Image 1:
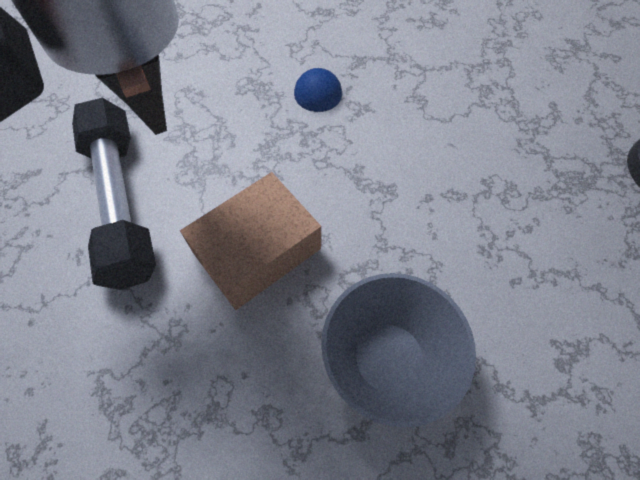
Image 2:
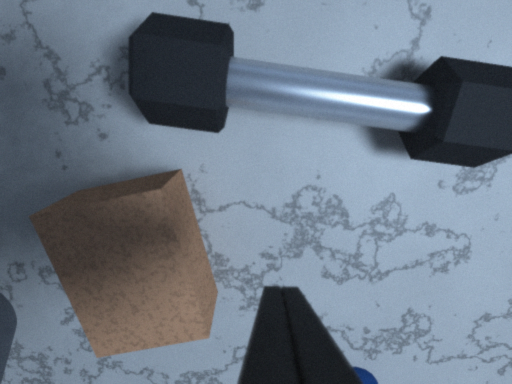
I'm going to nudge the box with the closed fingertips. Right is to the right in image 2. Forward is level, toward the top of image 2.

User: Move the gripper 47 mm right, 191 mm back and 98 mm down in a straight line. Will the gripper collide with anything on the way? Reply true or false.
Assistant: true
